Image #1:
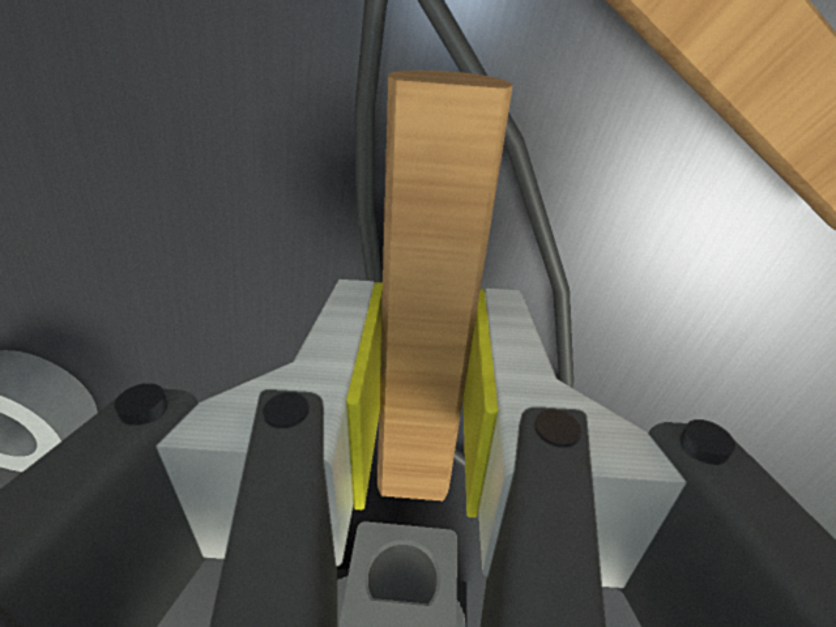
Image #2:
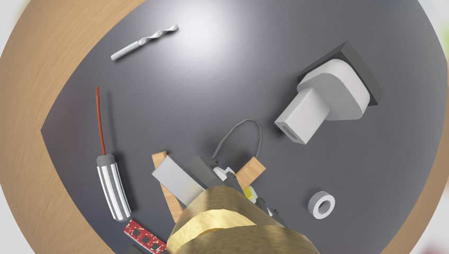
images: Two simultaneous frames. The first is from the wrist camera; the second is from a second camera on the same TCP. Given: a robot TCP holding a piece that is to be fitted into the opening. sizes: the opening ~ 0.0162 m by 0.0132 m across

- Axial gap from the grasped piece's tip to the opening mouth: 33 mm
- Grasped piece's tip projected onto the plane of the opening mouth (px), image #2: (287, 131)
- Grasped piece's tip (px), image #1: (413, 480)
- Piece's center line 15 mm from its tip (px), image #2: (246, 175)
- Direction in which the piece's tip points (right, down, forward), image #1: [-0.06, 0.83, 0.55]
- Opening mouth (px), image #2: (289, 132)
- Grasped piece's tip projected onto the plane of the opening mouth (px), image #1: (408, 565)
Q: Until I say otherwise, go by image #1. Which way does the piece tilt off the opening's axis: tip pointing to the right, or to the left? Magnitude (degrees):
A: 1° left
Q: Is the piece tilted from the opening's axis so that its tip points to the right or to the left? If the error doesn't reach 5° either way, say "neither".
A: neither
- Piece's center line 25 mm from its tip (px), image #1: (422, 385)
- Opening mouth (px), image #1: (402, 576)
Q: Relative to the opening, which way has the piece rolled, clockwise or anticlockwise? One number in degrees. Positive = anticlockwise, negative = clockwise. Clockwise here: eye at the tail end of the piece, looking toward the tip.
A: +1
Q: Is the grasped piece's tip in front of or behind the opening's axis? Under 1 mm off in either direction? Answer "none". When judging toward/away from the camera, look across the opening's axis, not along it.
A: Behind
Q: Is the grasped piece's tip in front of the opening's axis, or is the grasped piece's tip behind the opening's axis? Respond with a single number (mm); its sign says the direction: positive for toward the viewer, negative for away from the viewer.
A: -3
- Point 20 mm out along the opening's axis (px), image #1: (404, 529)
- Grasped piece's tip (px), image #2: (259, 162)
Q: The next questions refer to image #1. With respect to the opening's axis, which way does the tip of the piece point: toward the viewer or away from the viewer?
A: Toward
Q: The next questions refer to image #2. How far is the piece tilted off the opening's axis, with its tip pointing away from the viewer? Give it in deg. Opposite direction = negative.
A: -2
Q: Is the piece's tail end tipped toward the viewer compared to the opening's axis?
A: No
